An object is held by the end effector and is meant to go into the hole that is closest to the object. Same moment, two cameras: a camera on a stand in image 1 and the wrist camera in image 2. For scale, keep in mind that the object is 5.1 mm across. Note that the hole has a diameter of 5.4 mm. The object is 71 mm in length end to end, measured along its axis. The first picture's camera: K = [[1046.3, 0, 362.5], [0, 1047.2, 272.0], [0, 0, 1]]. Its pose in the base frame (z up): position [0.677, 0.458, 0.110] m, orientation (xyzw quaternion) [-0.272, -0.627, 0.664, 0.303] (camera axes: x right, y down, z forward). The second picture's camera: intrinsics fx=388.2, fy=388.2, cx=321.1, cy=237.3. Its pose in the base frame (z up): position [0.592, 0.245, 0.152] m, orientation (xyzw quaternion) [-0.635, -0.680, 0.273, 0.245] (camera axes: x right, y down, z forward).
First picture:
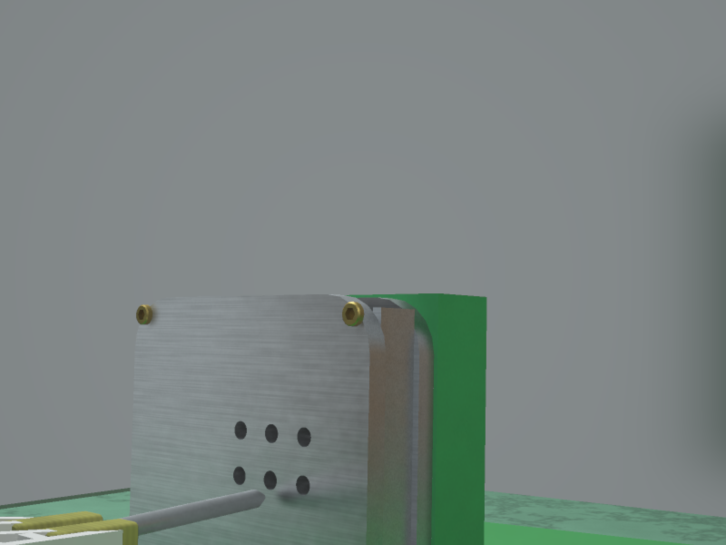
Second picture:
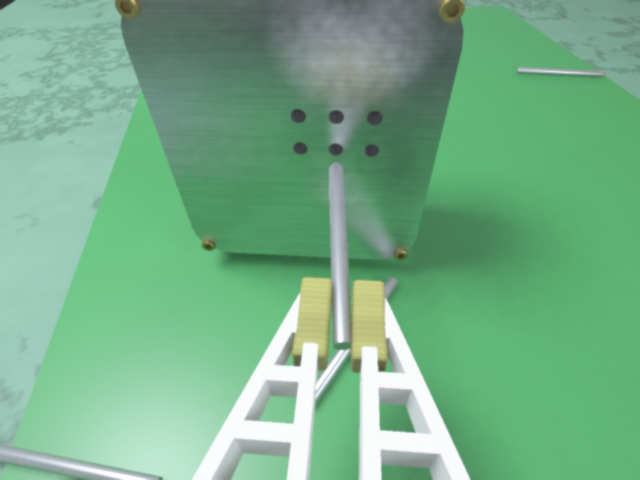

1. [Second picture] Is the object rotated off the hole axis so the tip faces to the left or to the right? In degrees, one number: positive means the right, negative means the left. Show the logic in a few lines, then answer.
Tip at (335, 164)
50 mm back along its center line: (340, 275)
If it were straight, that would be at (327, 270)
The difference has a component of 13.5 px to the right
At about 3.52 px/mm, that's 13.5 / 3.52 = 3.8 mm
Its rear end leans asin(3.8 / 50) = 4° that way, so its tip points to the left
Answer: -4
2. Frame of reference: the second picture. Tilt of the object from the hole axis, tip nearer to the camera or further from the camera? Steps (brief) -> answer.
Tip at (335, 164)
50 mm back along its center line: (340, 275)
If it were straight, that would be at (327, 270)
The difference has a component of 4.7 px further from the camera
At about 2.16 px/mm, that's 4.7 / 2.16 = 2.2 mm
Its rear end leans asin(2.2 / 50) = 3° that way, so its tip points nearer to the camera
Answer: Nearer
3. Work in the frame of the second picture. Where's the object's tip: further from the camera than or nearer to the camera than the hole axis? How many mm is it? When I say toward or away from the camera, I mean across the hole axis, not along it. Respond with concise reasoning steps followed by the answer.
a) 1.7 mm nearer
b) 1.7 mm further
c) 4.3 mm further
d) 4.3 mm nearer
The second picture: tip at (335, 164), hole at (335, 149)
The first picture: tip at (262, 497), hole at (270, 480)
Let g be the gap along the axis, d the offset away from the second picture's camera, and s the offset to the right in the second picture
s ≈ 0.5 mm
In the second picture it looks 5.2 mm out along the axis: 0.56 g + 0.83 d = 5.2
In the first picture it looks 4.3 mm across the axis (down is positive): 0.97 d + 0.23 s = 4.3
Solving: g = 2.9 mm, d = 4.3 mm
Answer: c
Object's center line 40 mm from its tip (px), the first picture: (152, 521)
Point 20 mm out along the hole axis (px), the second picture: (332, 184)
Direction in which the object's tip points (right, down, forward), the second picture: [0.00, -0.76, 0.65]
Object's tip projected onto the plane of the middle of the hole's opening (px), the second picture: (336, 159)
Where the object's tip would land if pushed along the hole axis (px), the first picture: (270, 496)
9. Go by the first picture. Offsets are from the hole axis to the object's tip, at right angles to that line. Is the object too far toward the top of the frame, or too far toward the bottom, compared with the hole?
Too far toward the bottom
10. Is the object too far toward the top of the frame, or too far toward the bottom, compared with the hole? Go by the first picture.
Too far toward the bottom
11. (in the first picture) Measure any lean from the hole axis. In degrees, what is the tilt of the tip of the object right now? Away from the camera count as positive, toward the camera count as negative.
+4°
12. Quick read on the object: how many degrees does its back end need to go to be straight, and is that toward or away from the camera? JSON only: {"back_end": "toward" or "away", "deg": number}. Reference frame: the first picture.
{"back_end": "away", "deg": 4}
